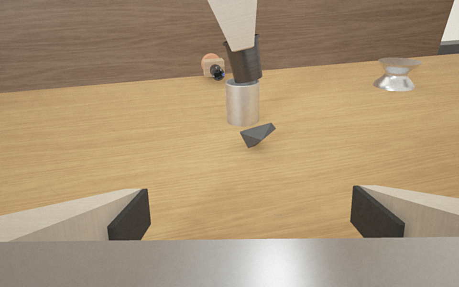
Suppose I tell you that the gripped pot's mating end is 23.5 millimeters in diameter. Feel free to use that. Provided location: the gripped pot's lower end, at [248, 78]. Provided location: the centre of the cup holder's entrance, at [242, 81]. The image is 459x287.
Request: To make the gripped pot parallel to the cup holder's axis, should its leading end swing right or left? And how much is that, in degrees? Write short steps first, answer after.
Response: Leading end at [248, 78]
20 mm back along its center line: [243, 54]
If it were straight, that would be at [248, 53]
The difference has a component of 4.7 px left
At about 1.27 px/mm, that's 4.7 / 1.27 = 3.7 mm
Its upper end leans asin(3.7 / 20) = 11° that way, so its leading end points right
=> Left, 11°
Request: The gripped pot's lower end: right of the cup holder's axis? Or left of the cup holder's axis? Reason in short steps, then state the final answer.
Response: Leading end at [248, 78], cup holder at [242, 81]
Gap along the axis ≈ 2.3 mm
Pushed straight in, it lands at [248, 81]
Its miss has a component of 6.3 px right
Scale that way ≈ 1.2 px/mm
Offset = 6.3 / 1.2 = 5.2 mm
=> Right
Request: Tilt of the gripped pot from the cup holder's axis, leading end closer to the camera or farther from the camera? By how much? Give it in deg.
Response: Closer, 2°
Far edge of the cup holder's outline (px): [242, 77]
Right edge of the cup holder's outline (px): [257, 81]
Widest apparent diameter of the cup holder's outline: 30 px
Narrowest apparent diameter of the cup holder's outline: 8 px
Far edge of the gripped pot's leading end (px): [248, 75]
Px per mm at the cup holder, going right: 1.2
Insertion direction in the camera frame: [0.04, 0.88, 0.48]
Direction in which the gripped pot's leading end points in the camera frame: [0.22, 0.88, 0.43]
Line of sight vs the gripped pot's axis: 77°
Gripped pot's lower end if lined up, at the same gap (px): [242, 78]
